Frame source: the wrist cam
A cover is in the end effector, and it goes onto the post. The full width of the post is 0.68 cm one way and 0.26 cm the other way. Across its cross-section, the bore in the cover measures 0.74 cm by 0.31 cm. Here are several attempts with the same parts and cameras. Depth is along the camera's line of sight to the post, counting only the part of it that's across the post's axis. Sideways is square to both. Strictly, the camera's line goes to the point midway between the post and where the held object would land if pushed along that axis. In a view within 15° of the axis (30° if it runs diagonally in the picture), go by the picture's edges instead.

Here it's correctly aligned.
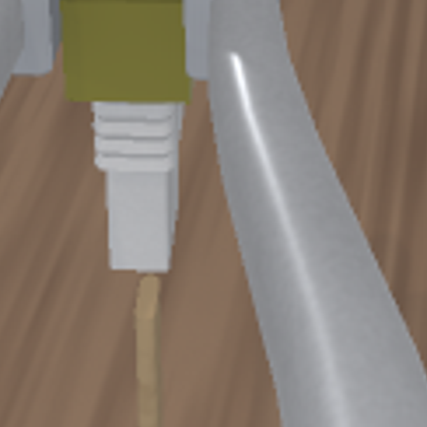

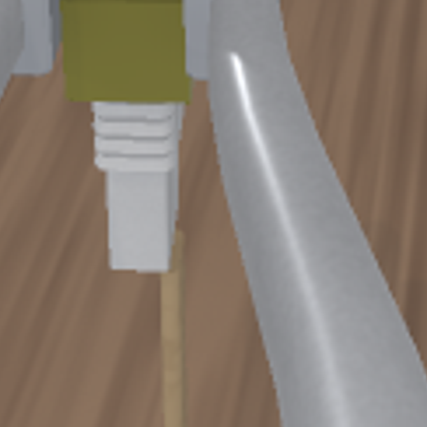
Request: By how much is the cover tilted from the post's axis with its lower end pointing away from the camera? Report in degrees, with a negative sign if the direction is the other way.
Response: 0.0
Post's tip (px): [172, 250]
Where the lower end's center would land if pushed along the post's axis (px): [146, 250]

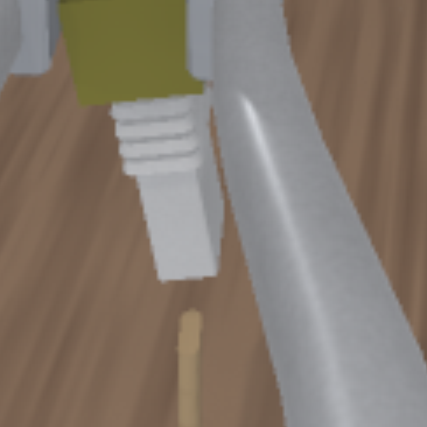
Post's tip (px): [189, 332]
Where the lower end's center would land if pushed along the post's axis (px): [193, 307]

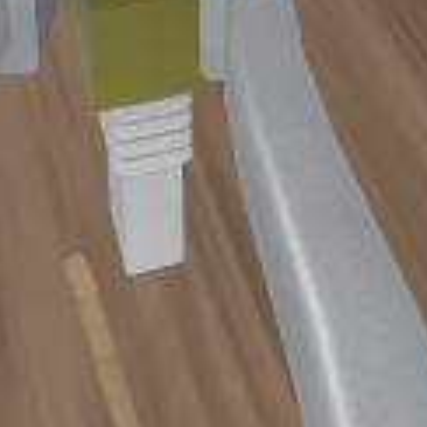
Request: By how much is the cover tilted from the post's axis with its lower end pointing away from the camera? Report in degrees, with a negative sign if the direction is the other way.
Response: -1.9
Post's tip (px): [80, 275]
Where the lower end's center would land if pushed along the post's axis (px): [147, 239]

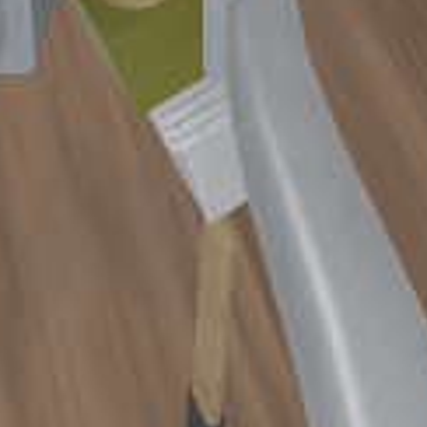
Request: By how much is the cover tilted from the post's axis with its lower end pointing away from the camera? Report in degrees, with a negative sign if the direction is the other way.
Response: 5.9
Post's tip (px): [219, 231]
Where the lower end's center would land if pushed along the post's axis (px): [211, 238]

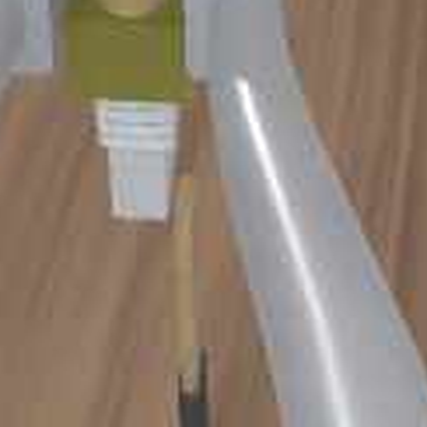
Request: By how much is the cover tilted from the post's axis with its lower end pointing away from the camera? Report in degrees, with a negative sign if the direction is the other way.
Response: 5.2
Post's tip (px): [185, 196]
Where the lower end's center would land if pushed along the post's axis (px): [146, 200]
